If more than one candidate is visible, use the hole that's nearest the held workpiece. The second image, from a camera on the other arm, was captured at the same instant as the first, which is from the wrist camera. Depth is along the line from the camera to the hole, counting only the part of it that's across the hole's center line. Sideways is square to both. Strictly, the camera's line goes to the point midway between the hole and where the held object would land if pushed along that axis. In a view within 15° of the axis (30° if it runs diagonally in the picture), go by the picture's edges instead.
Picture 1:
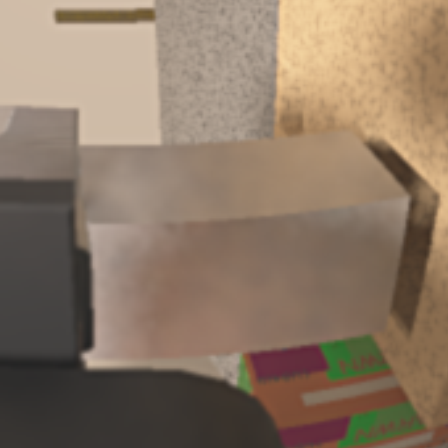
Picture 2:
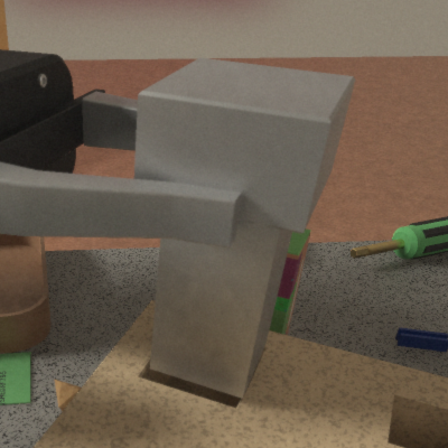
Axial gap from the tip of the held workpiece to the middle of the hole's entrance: 4.5 mm
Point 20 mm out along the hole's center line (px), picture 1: (313, 241)
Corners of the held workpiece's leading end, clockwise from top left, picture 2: (182, 319), (266, 343), (242, 398), (149, 368)
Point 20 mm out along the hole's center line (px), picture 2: (208, 325)

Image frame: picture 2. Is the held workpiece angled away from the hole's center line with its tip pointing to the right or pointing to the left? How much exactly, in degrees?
Left, 1.4 deg

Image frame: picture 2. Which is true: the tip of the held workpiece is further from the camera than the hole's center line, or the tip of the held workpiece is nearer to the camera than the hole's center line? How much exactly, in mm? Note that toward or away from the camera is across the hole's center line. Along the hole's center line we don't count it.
Nearer, 0.7 mm
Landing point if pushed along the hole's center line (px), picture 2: (208, 363)
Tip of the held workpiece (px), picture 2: (209, 355)
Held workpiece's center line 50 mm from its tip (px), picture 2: (226, 253)
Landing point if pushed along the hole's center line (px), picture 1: (385, 224)
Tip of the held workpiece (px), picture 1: (369, 227)
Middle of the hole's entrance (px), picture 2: (203, 362)
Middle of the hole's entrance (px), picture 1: (389, 228)

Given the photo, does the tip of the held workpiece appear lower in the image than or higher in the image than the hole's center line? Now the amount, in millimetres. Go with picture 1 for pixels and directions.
Higher, 1.4 mm

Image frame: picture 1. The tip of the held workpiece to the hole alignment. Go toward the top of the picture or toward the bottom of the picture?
Down
